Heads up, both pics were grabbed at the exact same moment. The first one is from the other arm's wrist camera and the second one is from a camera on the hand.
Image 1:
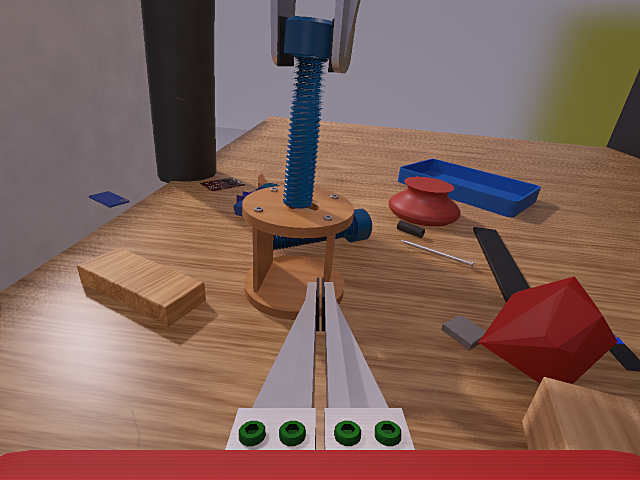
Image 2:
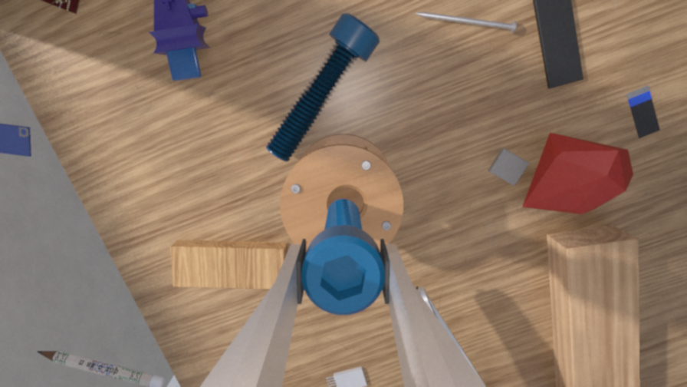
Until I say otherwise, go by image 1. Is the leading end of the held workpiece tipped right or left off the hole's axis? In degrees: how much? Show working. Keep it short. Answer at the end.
Leading end at [297, 203]
50 mm back along its center line: [304, 125]
If it were straight, that would be at [301, 125]
The difference has a component of 3.4 px right
At about 1.66 px/mm, that's 3.4 / 1.66 = 2.0 mm
Its back end leans asin(2.0 / 50) = 2° that way, so its leading end points left
Answer: 2 degrees left
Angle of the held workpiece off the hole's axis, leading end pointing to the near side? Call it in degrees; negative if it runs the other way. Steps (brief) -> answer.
If it were straight, the held workpiece would be seen about 68° from end-on
It's seen about 71° from end-on
Its back end leans 71 - 68 = 3° to the far side, so its leading end points to the near side
Answer: 3
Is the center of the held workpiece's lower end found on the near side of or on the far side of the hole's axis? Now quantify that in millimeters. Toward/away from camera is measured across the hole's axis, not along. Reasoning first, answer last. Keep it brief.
Image 1: leading end at [297, 203], hole at [304, 204]
Image 2: leading end at [343, 214], hole at [347, 204]
Let g be the gap along the axis, d the offset away from image 1's camera, and s the offset to the right in image 1
s ≈ -4.5 mm
In image 1 it looks 0.2 mm out along the axis: 0.93 g + 0.37 d = 0.2
In image 2 it looks 5.8 mm out along the axis: 0.26 g - 0.84 d - 0.48 s = 5.8
Solving: g = 1.7 mm, d = -3.8 mm
Answer: 3.8 mm to the near side
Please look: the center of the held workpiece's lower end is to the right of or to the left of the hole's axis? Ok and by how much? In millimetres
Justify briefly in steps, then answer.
Leading end at [297, 203], hole at [304, 204]
Gap along the axis ≈ 1.8 mm
Pushed straight in, it lands at [297, 206]
Its miss has a component of 6.7 px left
Scale that way ≈ 1.5 px/mm
Offset = 6.7 / 1.5 = 4.5 mm
Answer: 4.5 mm left
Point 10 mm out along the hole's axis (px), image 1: [305, 190]
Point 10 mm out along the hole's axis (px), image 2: [346, 209]
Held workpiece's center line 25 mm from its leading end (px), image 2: [343, 224]
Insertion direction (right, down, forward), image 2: [0.01, -0.23, 0.97]
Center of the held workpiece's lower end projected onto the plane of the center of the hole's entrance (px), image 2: [343, 213]
